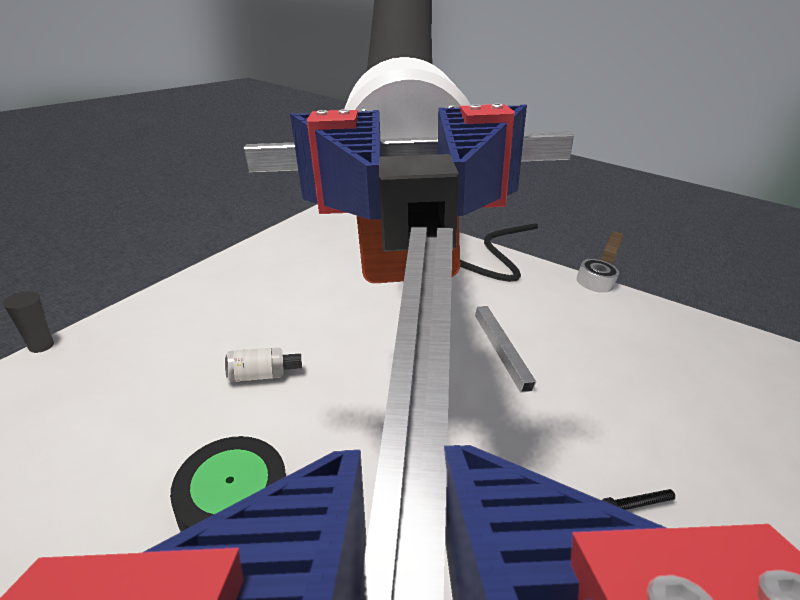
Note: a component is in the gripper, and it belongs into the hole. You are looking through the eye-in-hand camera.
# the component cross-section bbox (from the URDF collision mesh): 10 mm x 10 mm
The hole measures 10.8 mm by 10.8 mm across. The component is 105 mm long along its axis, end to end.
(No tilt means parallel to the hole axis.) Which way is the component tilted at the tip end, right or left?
Right
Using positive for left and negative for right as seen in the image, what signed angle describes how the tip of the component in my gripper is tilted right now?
-9.4°
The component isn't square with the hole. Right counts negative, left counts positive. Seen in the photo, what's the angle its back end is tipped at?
9.4°
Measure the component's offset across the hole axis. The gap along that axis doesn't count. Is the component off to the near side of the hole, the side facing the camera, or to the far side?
near
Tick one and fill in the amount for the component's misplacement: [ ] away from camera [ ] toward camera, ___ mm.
Toward camera, 3 mm
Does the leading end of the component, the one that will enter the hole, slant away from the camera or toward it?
toward
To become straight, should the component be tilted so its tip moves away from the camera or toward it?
It should be tilted so its tip moves away from the camera.
